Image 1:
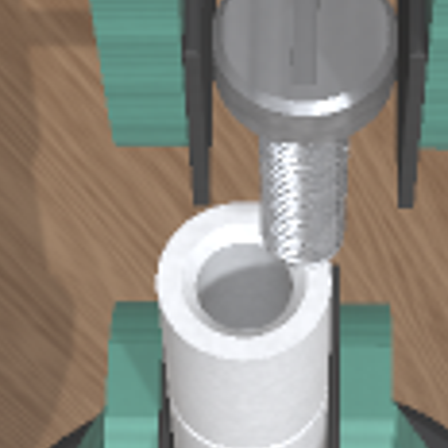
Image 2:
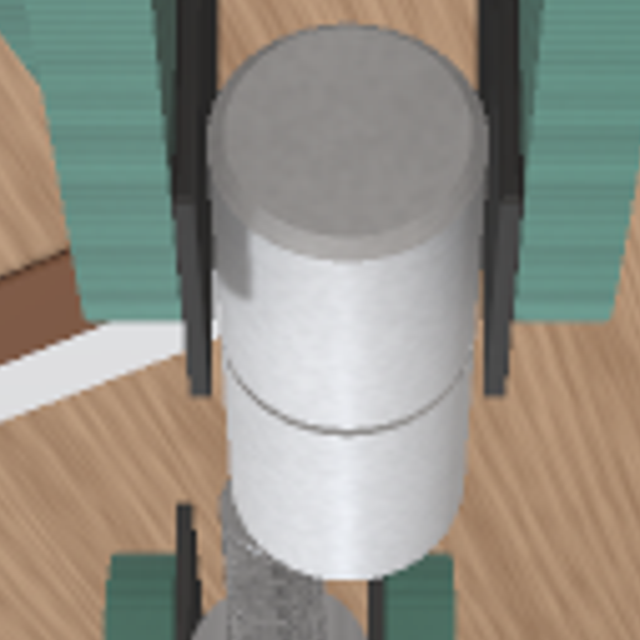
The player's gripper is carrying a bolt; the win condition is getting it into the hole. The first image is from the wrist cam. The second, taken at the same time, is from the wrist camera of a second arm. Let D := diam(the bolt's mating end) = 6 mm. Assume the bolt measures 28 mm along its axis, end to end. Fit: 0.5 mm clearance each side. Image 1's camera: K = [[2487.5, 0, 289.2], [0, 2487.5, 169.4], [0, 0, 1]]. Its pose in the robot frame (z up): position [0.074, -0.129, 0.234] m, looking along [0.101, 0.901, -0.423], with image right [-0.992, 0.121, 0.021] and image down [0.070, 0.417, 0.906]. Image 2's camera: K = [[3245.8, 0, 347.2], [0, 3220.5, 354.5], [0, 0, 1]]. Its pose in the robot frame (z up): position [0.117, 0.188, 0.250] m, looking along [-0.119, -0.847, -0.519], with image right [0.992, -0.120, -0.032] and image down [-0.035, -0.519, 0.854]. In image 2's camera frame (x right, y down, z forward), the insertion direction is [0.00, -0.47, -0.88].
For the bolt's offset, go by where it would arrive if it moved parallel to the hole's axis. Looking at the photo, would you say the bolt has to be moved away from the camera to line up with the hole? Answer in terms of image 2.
No
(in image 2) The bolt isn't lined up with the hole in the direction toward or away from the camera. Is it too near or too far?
Too far
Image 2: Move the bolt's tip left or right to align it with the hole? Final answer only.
right
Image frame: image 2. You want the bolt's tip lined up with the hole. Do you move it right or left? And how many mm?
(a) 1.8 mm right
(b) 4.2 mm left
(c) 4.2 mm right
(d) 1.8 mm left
c
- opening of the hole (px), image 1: [244, 279]
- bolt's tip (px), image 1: [303, 233]
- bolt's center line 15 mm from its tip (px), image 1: [304, 129]
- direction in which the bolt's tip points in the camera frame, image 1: [0.00, 0.47, 0.88]
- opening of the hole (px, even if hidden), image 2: [347, 474]
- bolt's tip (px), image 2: [271, 504]
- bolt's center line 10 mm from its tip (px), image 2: [275, 577]
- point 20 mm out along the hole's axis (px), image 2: [347, 621]
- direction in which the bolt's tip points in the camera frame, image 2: [0.00, -0.47, -0.88]
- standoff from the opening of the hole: 5.7 mm
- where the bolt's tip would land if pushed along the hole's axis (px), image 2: [269, 459]
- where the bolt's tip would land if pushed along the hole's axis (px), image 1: [302, 268]
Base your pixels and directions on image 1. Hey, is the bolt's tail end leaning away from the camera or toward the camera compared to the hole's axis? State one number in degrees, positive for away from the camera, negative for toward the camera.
0
